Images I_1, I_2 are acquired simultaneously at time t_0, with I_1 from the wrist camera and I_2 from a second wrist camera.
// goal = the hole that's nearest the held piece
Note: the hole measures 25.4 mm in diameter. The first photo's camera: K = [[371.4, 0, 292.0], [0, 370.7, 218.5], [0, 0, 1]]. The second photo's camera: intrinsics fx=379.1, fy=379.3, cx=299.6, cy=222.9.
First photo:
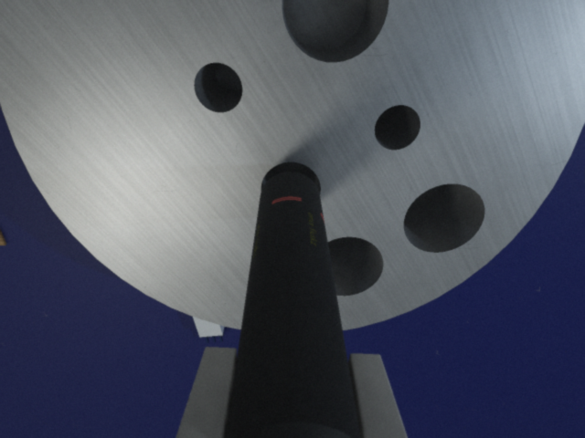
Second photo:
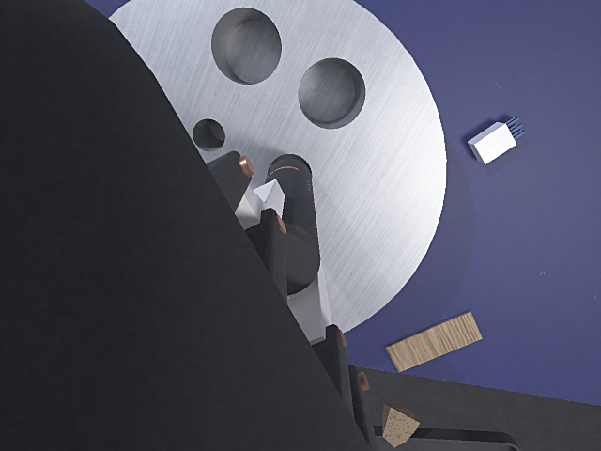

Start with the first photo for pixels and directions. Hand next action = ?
It's lined up and straight, so slide it straight in.
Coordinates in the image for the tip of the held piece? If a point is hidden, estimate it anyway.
(290, 197)
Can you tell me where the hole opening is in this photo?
(290, 190)
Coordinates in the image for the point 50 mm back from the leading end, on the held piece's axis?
(291, 274)
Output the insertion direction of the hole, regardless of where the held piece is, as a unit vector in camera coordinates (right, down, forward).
[0.00, -0.50, 0.86]
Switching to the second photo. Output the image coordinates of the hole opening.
(289, 176)
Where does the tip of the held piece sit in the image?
(289, 179)
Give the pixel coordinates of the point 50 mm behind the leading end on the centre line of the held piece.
(286, 207)
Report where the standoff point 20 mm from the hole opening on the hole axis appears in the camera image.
(288, 185)
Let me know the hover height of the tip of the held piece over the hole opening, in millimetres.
6.9 mm
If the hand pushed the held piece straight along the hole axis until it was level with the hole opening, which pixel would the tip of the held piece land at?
(289, 176)
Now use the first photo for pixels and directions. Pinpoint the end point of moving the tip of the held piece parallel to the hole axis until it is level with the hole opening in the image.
(290, 189)
